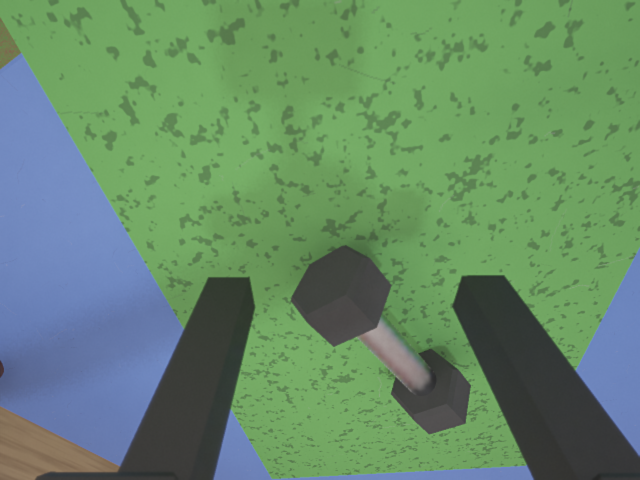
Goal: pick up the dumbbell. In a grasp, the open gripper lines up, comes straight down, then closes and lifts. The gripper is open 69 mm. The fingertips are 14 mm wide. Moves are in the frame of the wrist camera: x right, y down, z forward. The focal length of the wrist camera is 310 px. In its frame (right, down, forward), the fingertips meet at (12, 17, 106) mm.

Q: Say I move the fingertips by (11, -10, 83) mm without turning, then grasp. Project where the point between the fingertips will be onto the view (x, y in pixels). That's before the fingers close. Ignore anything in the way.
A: (357, 251)

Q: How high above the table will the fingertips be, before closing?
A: 15 mm

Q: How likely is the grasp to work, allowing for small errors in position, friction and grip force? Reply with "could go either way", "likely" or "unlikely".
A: unlikely

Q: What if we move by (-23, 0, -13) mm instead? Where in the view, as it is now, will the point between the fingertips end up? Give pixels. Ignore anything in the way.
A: (283, 296)

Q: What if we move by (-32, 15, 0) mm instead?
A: (260, 332)

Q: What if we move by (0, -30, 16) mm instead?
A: (349, 206)

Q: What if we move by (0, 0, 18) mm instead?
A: (348, 282)

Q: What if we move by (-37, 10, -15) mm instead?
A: (232, 333)

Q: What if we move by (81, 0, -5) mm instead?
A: (601, 292)

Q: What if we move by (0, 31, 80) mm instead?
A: (339, 319)
